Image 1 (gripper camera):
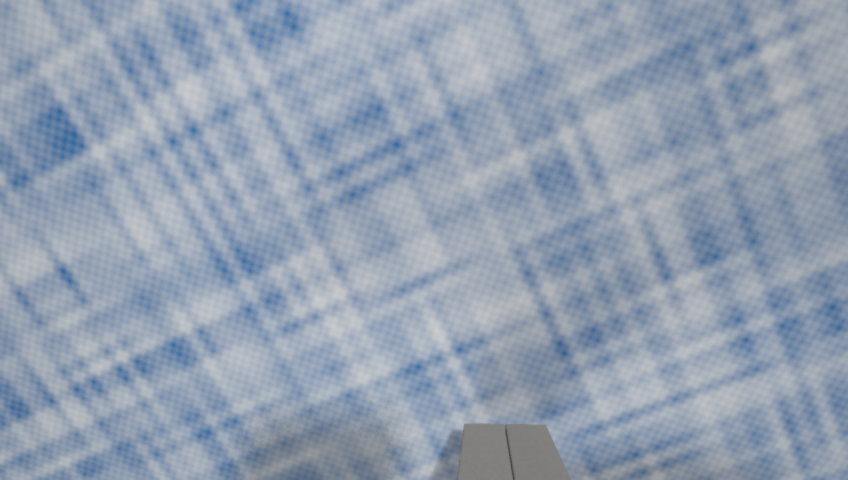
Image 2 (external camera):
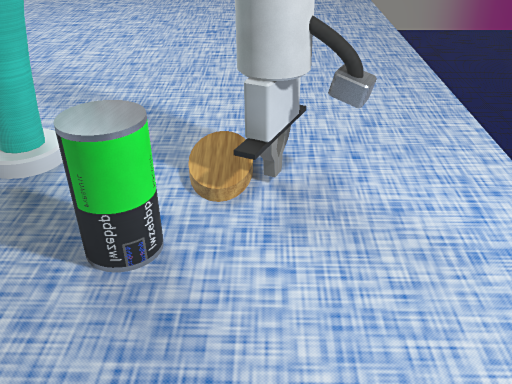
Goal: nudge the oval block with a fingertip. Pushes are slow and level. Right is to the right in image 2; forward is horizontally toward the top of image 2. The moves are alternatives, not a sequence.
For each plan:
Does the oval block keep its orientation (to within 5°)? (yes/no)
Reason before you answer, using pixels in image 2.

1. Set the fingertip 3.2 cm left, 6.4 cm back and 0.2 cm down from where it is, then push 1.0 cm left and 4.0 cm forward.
Center of mass: (221, 162)
Path: (240, 207) to (231, 186)
The line of the push goes through the center of mass.
That leaves almost no lever to turn it.
Answer: yes

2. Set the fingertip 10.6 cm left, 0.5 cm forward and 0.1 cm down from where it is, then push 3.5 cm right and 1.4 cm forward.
Center of mass: (221, 162)
Path: (172, 171) to (206, 165)
Looking along the push, its line passes 0.1 cm right of the center of mass.
That leaves almost no lever to turn it.
Answer: yes
